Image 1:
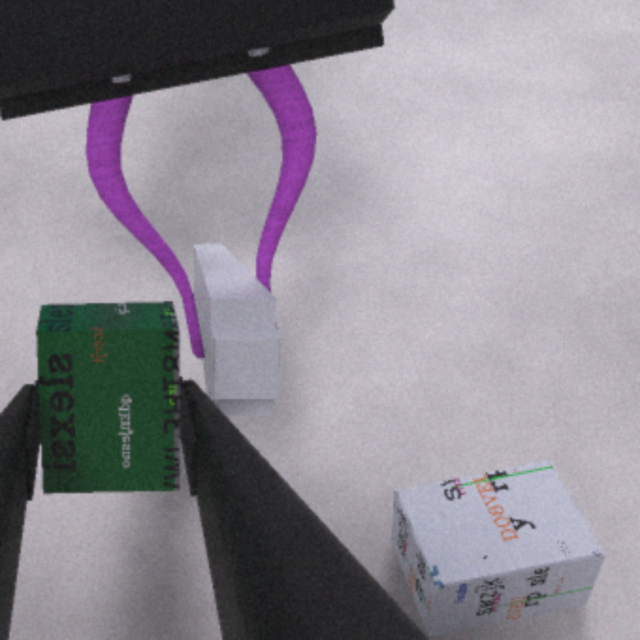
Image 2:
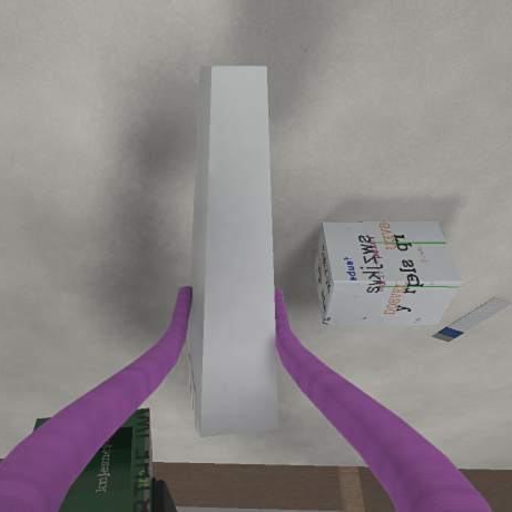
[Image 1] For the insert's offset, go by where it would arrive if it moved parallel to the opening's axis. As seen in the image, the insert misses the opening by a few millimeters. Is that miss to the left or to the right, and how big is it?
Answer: To the right, 32.1 mm

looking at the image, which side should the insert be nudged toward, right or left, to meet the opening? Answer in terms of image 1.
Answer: left

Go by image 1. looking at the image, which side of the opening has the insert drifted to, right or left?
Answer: right
